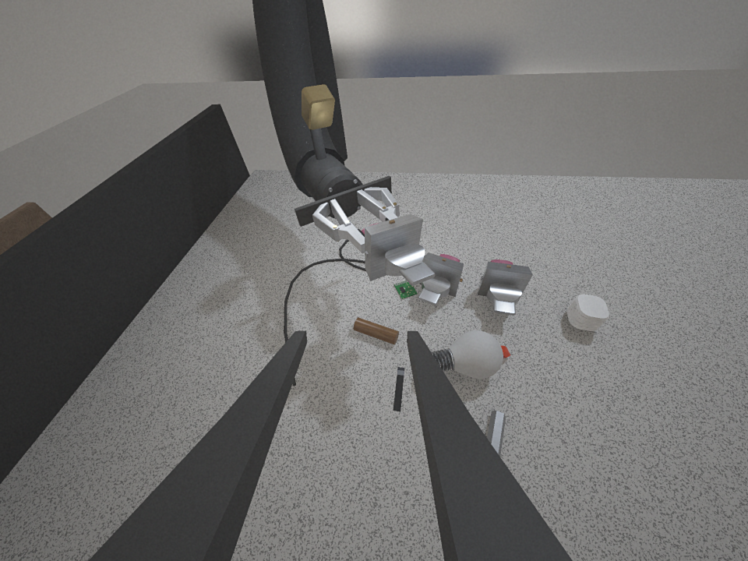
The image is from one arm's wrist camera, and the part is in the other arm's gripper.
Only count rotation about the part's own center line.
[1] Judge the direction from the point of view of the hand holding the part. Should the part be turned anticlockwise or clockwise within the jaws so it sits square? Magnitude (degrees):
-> Clockwise, 6.1°
